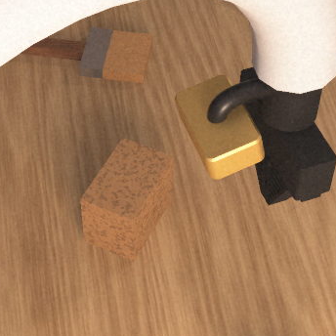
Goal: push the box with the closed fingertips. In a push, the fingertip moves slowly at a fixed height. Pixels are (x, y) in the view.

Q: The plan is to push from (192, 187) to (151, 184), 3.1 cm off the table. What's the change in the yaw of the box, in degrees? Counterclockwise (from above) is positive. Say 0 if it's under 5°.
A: 23
